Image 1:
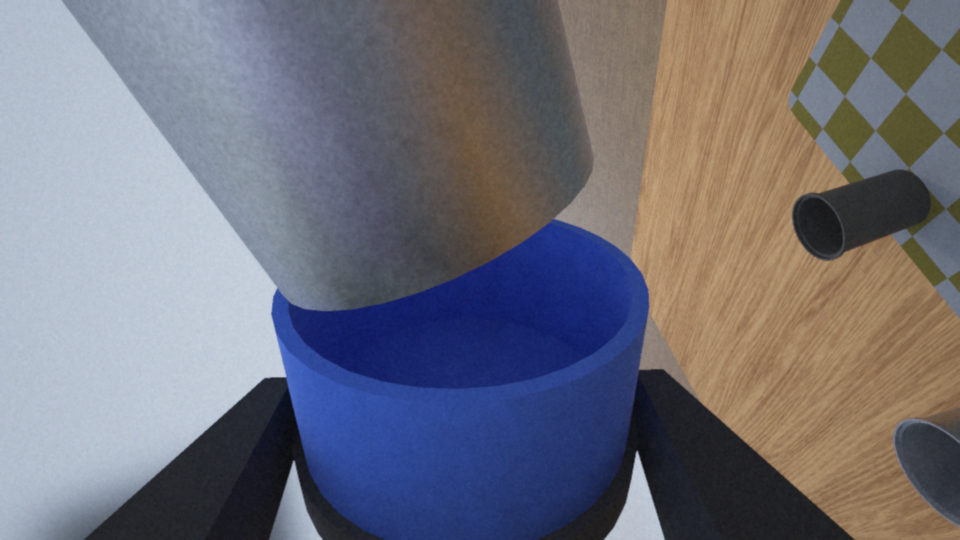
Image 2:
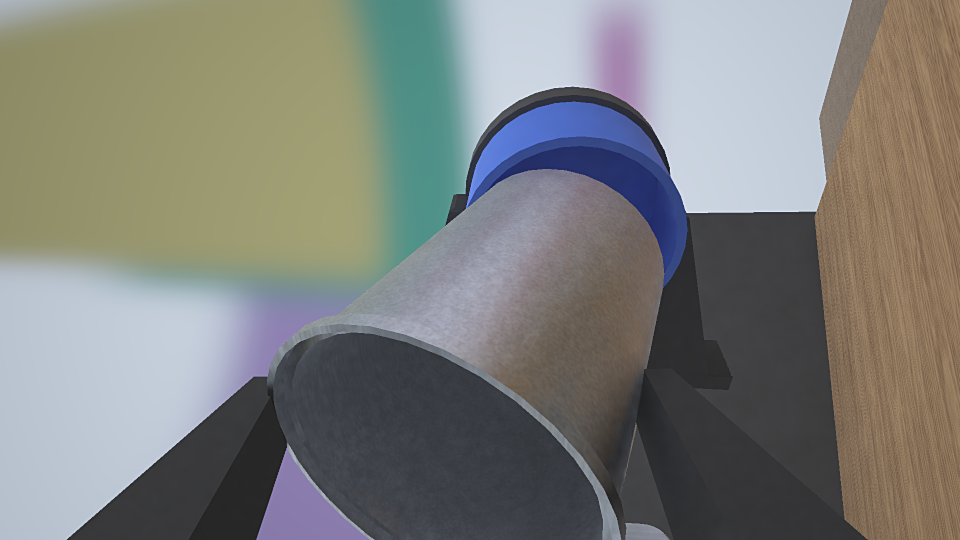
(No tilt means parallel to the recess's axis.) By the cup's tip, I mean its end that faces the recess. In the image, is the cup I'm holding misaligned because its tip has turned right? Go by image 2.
Yes
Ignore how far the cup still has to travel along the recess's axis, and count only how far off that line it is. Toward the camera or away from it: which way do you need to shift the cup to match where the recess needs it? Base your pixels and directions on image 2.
Away
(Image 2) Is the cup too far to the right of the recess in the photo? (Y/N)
N
